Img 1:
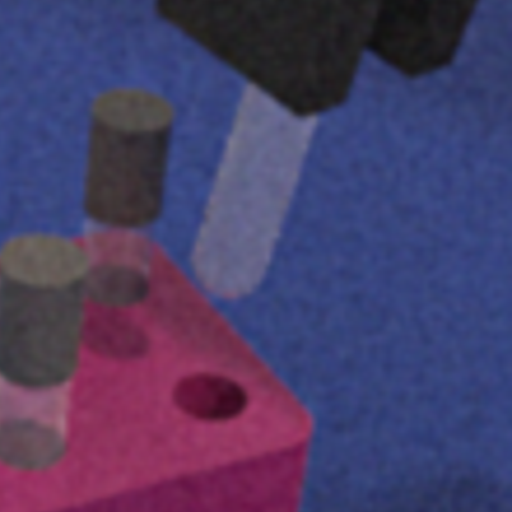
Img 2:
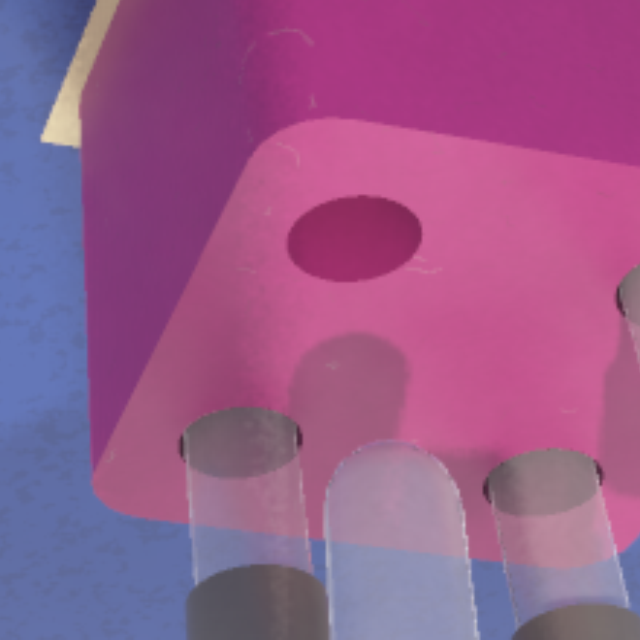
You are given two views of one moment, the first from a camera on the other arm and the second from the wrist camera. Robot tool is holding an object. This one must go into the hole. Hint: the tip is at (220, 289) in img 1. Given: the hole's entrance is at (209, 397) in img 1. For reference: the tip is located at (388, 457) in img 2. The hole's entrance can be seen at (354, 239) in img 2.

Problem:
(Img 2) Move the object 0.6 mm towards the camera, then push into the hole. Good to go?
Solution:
Not yet. Tilt the object's tail end 4° right and 8° away from the camera, pivoting on its tip. Then make that move, and guide it straight in.
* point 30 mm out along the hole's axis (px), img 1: (238, 190)
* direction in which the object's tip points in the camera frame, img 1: [-0.19, 0.80, 0.57]
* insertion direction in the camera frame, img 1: [-0.05, 0.83, 0.55]
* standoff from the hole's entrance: 15.8 mm
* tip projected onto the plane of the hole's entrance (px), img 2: (354, 245)
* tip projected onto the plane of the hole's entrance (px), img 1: (205, 394)
